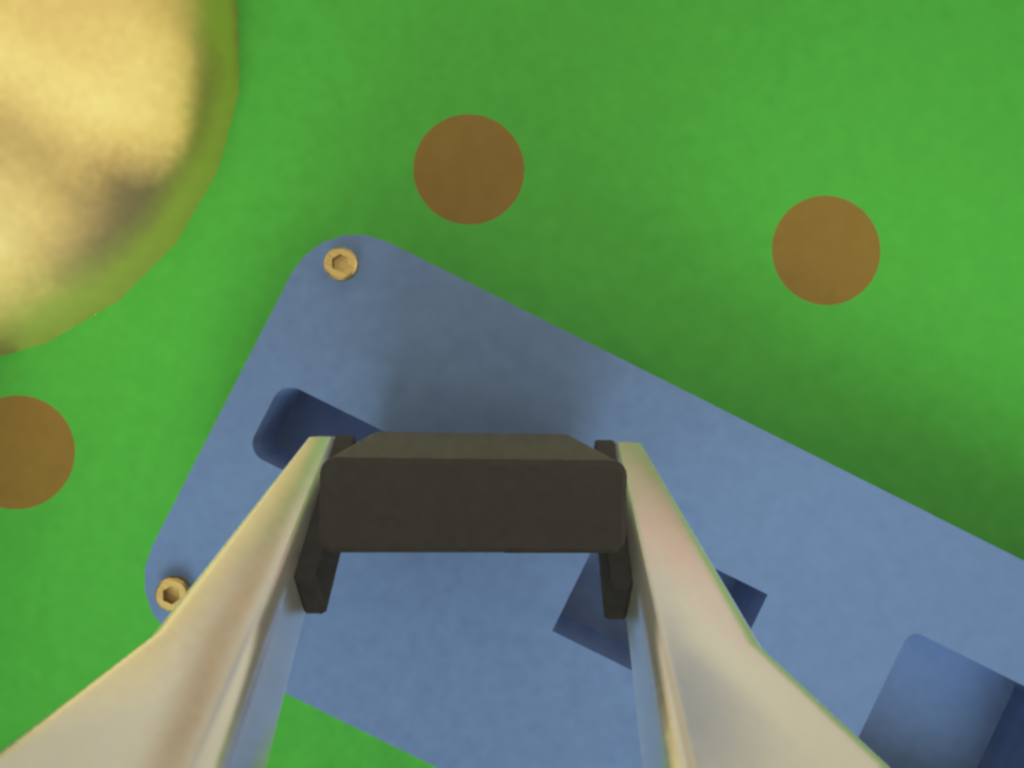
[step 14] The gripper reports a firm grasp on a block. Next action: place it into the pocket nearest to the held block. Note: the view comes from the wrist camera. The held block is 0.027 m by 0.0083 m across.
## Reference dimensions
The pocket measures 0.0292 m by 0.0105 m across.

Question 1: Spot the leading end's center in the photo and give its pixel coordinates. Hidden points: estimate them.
(472, 464)
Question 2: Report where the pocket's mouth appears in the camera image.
(363, 465)
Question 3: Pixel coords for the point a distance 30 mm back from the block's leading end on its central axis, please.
(475, 503)
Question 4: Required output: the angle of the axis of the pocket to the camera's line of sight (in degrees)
11.8°
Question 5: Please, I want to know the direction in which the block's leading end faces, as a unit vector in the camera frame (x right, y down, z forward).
[-0.07, 0.00, 1.00]
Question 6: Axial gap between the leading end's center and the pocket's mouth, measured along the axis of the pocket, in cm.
Hard to tell when looking along the axis: roughly 0.00 to 0.60 cm. A look from the side would help.
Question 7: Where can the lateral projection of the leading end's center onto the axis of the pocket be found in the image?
(360, 466)
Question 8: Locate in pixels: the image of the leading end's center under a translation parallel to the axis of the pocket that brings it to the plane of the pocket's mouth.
(472, 463)
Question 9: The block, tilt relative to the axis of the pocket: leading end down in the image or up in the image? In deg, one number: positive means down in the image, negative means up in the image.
-1.0
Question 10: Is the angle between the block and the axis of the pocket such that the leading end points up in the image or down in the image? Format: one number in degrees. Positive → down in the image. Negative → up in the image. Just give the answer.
-1.0
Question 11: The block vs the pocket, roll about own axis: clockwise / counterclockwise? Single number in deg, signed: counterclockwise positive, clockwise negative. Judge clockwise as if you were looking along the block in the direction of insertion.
+25.5
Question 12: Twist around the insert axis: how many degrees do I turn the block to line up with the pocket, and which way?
25.5°, clockwise
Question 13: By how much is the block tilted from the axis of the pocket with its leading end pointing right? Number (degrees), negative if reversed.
-2.4
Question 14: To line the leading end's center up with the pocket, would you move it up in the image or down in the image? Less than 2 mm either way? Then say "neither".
neither
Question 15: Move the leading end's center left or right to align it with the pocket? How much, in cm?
Left, 1.45 cm
